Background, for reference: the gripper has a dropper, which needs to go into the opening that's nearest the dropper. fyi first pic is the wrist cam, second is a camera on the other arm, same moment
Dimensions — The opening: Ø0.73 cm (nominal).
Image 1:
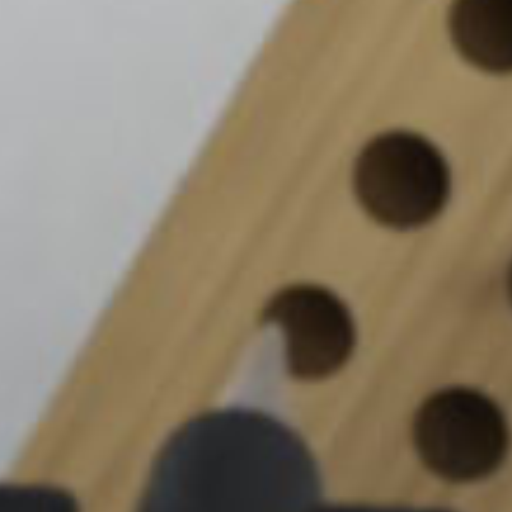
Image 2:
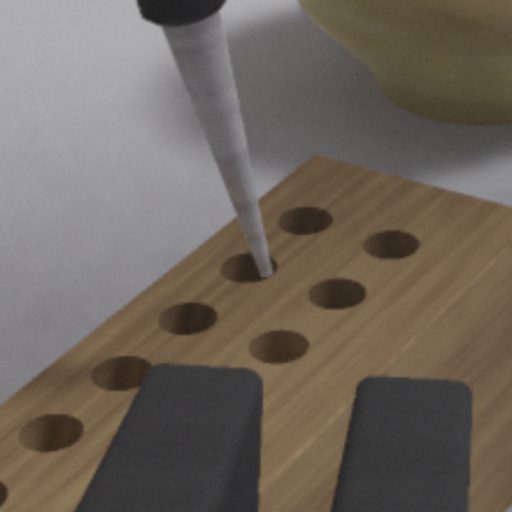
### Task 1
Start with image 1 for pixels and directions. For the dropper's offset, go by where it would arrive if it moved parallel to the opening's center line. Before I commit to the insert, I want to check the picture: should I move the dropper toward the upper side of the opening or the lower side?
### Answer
Move it toward the lower side in the picture.
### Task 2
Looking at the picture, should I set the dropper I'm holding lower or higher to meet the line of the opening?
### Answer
lower
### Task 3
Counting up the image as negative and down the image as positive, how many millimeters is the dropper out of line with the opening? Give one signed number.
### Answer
-3 mm
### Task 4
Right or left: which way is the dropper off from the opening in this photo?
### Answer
It's off to the right.
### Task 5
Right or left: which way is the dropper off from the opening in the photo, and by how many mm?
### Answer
Right, 1 mm
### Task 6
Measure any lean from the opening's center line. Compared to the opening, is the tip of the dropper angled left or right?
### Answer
Left.
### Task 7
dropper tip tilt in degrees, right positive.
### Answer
-11.0
